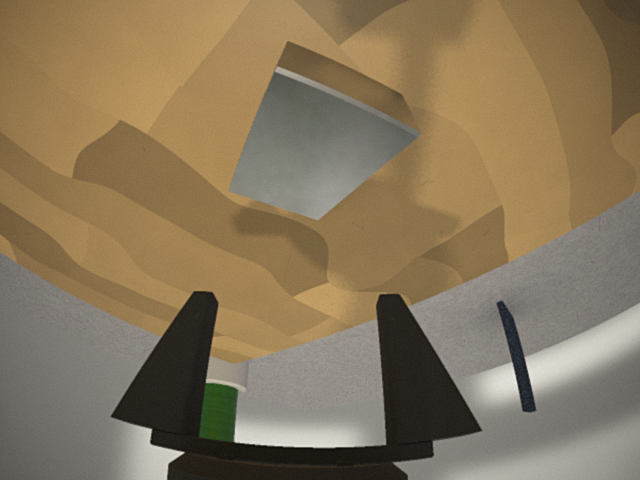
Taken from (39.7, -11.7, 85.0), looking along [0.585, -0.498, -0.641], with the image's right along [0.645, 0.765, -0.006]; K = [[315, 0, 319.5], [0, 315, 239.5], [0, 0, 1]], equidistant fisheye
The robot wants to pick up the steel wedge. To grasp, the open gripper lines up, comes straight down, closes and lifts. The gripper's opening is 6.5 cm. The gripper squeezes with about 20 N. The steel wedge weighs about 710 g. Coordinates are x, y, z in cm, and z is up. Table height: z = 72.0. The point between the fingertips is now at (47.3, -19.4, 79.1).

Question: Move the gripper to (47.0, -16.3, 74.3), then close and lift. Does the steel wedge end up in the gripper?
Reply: No

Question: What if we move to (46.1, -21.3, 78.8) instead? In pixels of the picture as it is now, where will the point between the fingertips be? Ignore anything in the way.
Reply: (242, 295)

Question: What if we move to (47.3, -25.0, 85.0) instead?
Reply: (200, 446)

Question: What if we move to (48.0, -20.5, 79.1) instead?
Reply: (286, 313)

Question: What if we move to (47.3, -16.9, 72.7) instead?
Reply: (340, 165)

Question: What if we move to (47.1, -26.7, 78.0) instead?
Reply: (199, 318)

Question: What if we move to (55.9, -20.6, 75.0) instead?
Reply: (375, 299)

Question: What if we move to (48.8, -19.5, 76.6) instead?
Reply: (318, 265)

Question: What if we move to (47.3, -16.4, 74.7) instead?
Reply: (351, 187)
